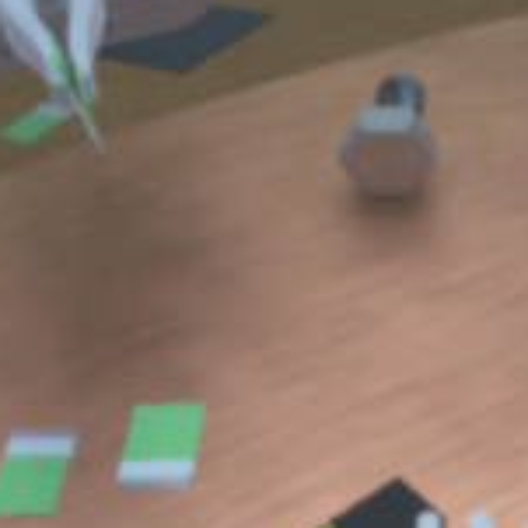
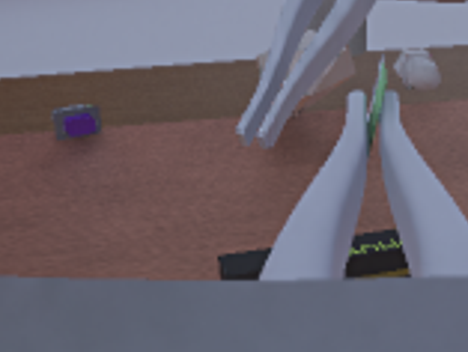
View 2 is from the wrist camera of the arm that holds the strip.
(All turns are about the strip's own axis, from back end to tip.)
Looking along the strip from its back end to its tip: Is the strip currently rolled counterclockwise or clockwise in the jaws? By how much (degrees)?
Clockwise, 14.6°
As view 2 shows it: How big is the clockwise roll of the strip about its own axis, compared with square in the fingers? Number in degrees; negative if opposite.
14.6
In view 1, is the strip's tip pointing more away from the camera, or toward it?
Toward
